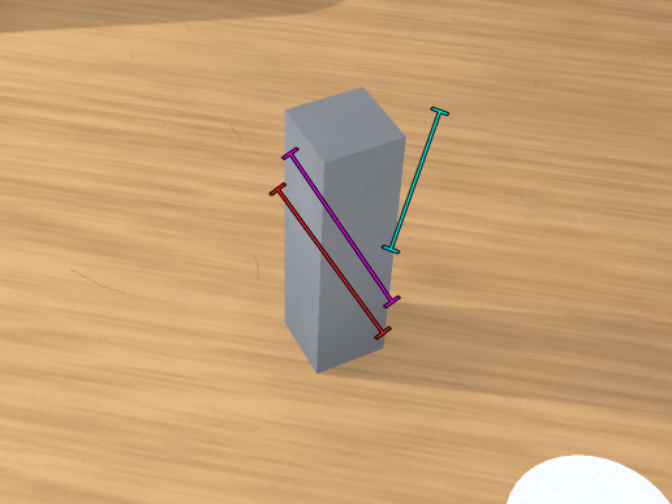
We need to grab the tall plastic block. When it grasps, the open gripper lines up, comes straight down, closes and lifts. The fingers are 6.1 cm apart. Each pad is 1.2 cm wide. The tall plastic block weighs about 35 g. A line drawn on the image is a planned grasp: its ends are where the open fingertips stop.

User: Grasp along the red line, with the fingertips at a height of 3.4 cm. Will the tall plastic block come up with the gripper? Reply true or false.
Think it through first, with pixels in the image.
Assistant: Open fingertips: (277, 189) and (382, 333)
Way in: clear.
The fingers overlap it by 4.7 cm from their tips.
Width at the pads: 2.1 cm
Once gripped, the pads press on it head-on.
Weight: about 35 g
Center of mass: (338, 239), 0.3 cm horizontally from the middle of where it's gripped
The pads can hold that.
Answer: true
